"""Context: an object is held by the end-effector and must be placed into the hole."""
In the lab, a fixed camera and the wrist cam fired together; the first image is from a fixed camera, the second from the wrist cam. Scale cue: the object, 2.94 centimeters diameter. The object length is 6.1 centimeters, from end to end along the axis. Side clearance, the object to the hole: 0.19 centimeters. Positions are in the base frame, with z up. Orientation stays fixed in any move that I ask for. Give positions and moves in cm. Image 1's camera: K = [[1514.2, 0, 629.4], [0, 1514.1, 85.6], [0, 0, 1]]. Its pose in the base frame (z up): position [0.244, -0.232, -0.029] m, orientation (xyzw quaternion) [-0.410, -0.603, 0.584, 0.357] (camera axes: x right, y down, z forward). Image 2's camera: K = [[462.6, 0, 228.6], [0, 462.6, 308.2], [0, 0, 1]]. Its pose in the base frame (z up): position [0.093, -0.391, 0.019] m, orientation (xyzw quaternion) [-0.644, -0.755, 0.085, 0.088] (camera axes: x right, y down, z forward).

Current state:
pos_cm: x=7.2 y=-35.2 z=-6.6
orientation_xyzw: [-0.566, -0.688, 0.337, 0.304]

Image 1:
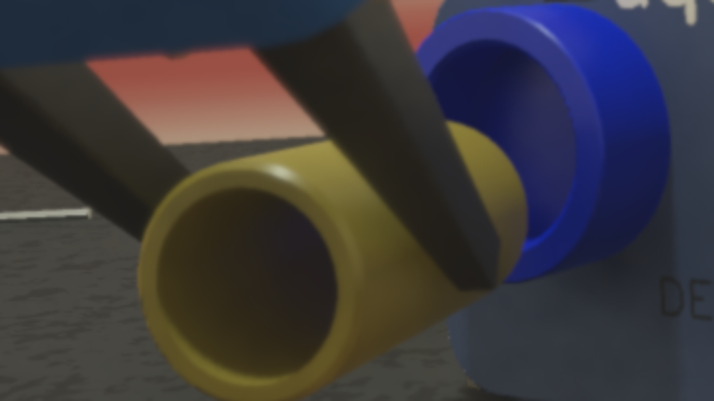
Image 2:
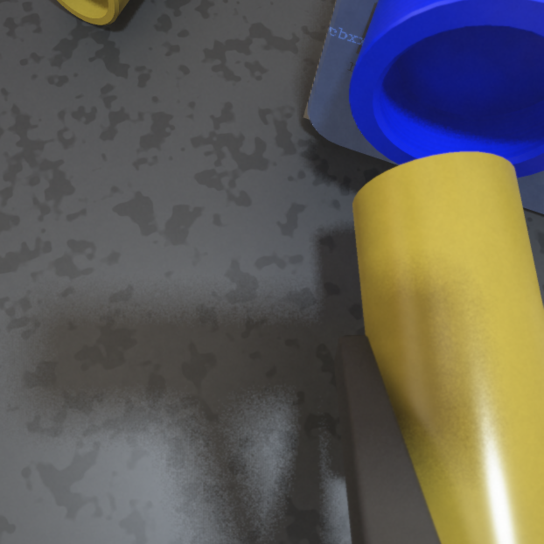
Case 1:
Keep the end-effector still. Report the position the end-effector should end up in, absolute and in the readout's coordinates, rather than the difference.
x=7.2 y=-35.2 z=-6.6
